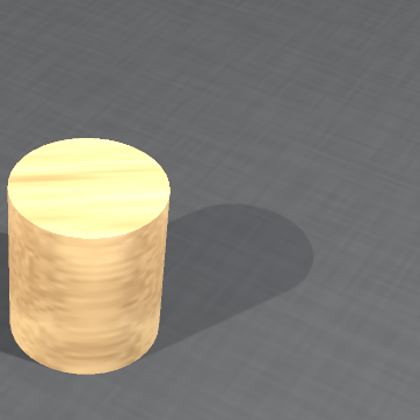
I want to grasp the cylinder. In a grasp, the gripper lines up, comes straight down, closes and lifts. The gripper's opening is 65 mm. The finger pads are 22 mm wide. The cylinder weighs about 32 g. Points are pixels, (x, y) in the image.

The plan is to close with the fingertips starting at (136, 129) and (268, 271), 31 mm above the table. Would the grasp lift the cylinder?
No.
